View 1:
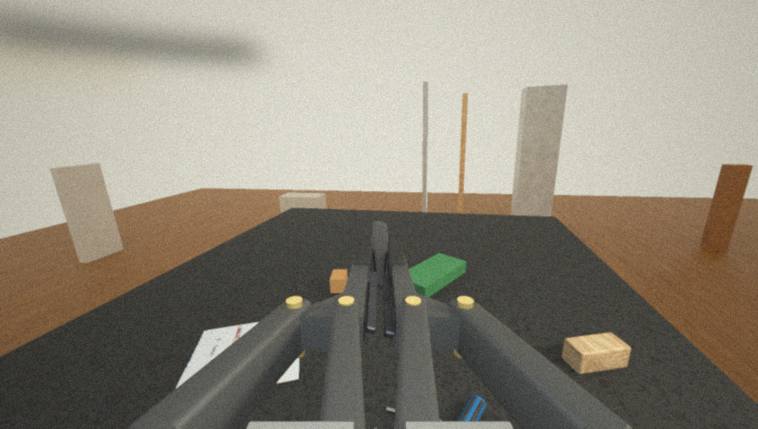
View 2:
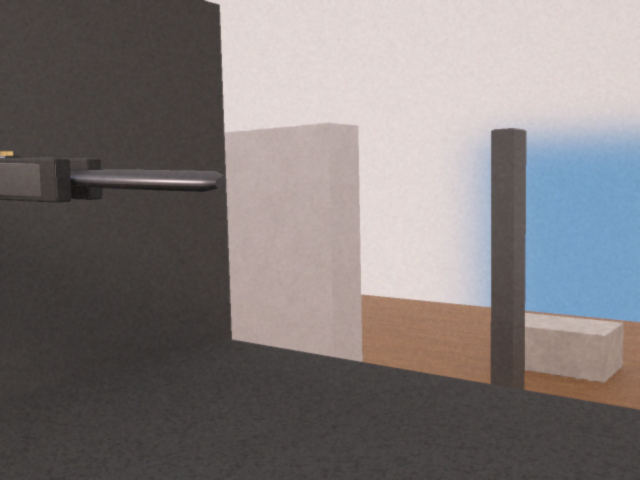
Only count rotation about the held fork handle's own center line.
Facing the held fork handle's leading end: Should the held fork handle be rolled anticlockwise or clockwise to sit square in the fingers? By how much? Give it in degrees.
Clockwise, 15°
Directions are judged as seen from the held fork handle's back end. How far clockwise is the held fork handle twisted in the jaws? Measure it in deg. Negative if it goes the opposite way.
15
